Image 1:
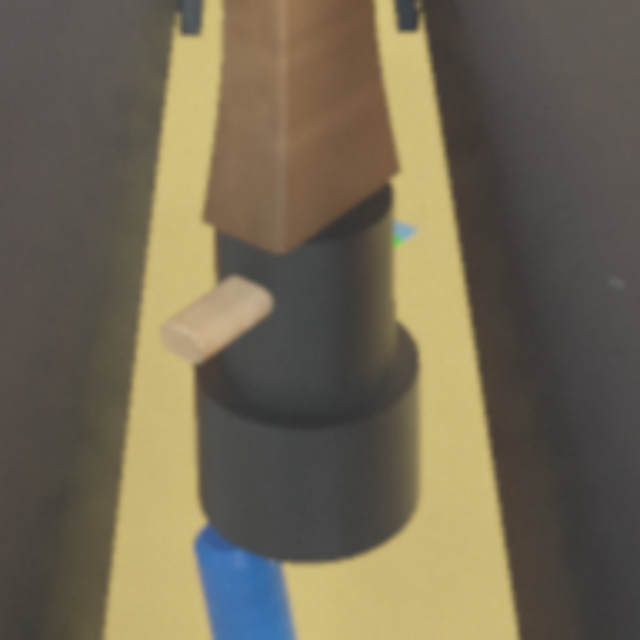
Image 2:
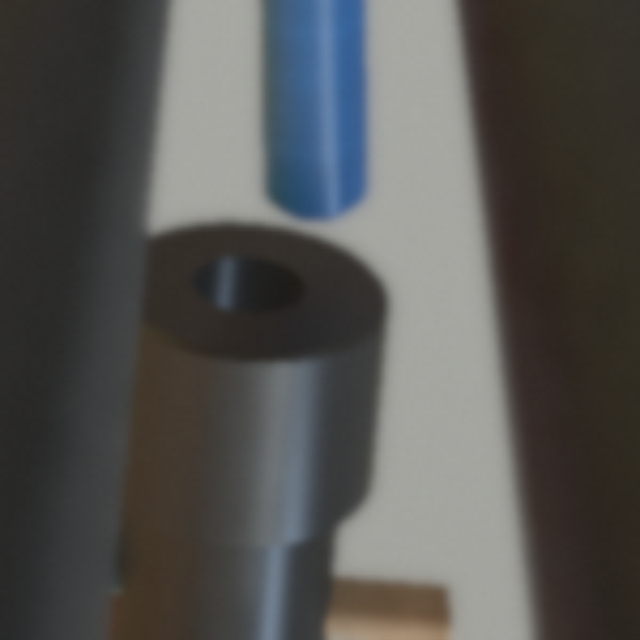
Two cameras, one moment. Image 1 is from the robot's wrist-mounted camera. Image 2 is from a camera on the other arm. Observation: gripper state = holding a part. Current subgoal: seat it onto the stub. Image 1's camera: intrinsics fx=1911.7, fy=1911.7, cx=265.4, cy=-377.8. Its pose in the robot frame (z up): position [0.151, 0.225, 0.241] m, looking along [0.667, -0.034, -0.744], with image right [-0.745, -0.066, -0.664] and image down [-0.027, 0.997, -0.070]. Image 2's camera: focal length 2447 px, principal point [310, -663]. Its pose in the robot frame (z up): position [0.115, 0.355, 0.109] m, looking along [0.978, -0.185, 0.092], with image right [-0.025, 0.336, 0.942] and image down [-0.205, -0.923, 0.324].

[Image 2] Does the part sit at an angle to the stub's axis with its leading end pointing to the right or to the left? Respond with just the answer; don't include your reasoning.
Right
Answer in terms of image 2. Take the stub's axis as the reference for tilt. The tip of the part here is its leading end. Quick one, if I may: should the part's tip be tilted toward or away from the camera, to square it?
Toward
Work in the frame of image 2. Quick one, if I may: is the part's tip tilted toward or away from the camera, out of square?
Away
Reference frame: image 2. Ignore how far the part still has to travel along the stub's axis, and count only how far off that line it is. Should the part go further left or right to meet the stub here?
right
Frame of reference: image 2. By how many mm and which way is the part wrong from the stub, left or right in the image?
3.8 mm left
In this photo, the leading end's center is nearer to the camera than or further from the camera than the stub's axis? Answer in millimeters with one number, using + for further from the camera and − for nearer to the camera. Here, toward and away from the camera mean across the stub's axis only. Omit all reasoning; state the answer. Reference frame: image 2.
-4.4
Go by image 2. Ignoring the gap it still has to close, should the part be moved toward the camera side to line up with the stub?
No
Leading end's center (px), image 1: [309, 489]
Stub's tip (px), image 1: [233, 529]
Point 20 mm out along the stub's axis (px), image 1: [183, 279]
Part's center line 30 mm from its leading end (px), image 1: [301, 96]
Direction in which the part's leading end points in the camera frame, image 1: [0.02, 0.97, 0.22]
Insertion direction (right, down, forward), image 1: [0.17, 0.96, 0.22]
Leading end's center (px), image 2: [249, 284]
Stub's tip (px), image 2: [315, 200]
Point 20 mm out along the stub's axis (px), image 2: [318, 510]
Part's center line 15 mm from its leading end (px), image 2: [226, 540]
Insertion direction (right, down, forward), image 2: [-0.01, -0.98, -0.21]
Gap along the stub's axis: 2.3 mm
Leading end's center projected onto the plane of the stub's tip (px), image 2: [248, 246]
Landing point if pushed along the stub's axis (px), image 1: [314, 517]
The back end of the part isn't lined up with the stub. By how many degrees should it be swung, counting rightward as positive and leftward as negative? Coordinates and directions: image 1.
-8.3°
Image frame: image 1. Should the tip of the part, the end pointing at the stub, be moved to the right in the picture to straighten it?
Yes
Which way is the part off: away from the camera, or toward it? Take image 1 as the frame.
toward
